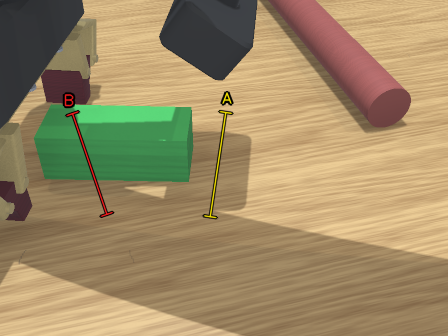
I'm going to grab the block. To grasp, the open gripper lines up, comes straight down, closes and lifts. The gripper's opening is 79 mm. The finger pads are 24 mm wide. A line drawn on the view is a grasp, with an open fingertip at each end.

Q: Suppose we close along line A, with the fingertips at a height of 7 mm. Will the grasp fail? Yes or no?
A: Yes
